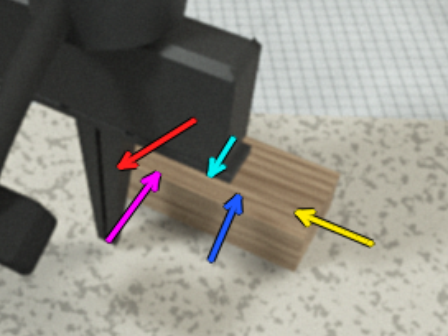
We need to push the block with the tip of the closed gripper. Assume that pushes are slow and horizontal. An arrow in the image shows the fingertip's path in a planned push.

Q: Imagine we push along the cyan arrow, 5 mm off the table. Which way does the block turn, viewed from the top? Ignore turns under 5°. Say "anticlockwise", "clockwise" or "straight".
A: anticlockwise
